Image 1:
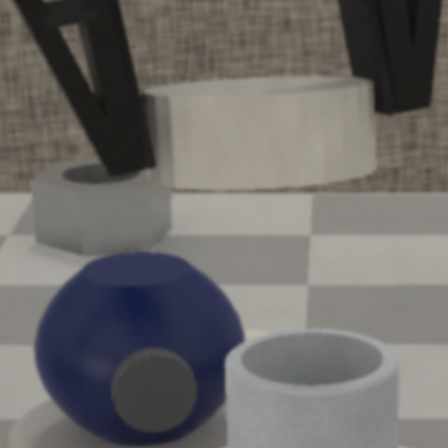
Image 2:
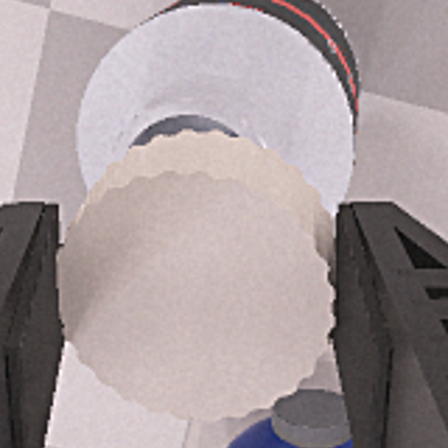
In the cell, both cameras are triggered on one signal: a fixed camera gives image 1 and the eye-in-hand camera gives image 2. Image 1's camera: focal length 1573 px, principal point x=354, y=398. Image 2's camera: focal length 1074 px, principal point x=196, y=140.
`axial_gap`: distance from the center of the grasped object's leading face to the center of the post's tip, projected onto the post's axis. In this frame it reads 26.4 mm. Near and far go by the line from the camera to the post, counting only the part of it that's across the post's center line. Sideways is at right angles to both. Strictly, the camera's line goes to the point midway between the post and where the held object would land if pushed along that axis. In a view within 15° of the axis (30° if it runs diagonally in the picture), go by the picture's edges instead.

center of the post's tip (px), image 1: x=312, y=358
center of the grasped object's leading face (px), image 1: x=262, y=173
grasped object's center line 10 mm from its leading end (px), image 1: x=258, y=95
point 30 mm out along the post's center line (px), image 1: x=310, y=143
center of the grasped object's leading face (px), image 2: x=206, y=251
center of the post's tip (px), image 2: x=189, y=184
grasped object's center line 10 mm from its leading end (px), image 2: x=193, y=296
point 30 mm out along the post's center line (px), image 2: x=144, y=258
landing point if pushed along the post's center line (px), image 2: x=235, y=187
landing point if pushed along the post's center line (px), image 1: x=266, y=361
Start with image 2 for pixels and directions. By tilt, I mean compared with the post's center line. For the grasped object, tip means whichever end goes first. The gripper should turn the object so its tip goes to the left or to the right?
So the tip goes to the right.
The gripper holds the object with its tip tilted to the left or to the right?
The tip is tilted to the left.
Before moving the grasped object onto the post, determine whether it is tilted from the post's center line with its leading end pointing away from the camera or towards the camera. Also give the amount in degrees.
7° towards
